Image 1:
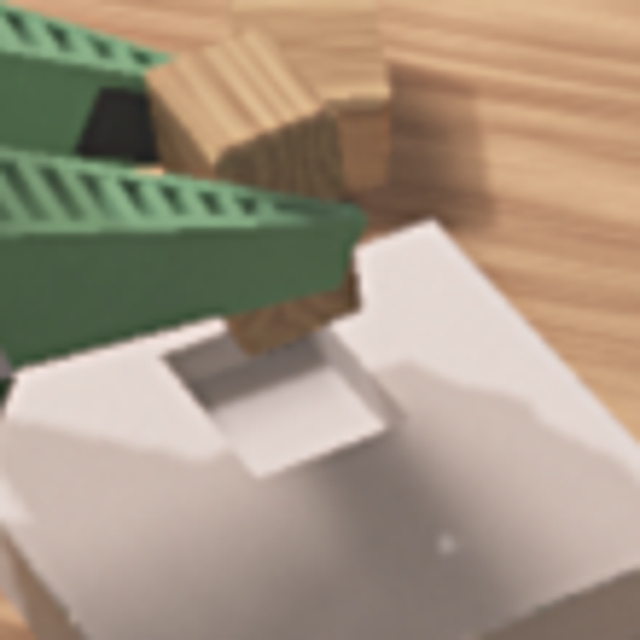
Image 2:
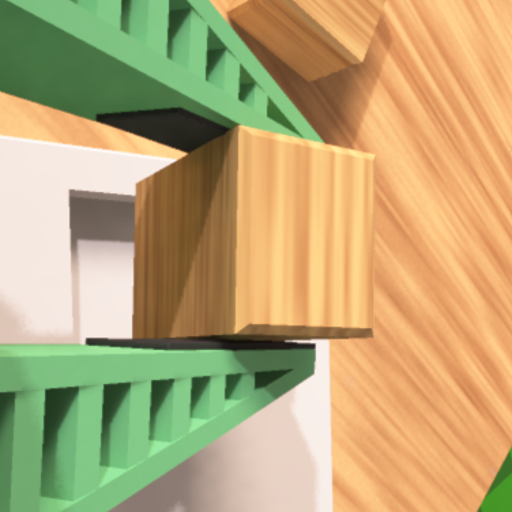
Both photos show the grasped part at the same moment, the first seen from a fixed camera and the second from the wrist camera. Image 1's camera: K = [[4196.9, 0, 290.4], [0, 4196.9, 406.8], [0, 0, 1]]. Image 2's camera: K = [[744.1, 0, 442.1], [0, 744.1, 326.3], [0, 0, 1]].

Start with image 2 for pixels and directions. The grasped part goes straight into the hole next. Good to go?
Not yet. Tilt the grasped part's tail end 3° down in the image and 6° away from the camera, pivoting on its tip. Roll it 4° counterclockwise, as seen from its tail end. Then slide it straight in.
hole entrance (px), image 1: (282, 386)
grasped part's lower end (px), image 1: (272, 294)
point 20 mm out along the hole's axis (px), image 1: (282, 263)
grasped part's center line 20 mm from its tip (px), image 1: (252, 170)
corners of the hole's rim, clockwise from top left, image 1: (156, 355), (307, 299), (410, 418), (256, 477)
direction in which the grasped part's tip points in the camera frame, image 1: [0.12, 0.72, 0.68]
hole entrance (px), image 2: (149, 284)
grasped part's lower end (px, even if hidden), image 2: (192, 267)
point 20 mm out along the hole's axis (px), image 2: (218, 279)
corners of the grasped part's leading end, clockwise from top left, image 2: (140, 193), (241, 207), (239, 335), (137, 332)
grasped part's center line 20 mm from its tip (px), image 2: (258, 250)
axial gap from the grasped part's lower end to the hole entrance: 14 mm
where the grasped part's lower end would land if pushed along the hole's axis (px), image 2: (146, 272)
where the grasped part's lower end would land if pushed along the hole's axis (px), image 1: (273, 379)
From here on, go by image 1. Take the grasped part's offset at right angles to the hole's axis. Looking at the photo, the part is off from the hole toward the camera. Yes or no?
No
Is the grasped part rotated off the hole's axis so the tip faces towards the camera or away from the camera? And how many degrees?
1° away
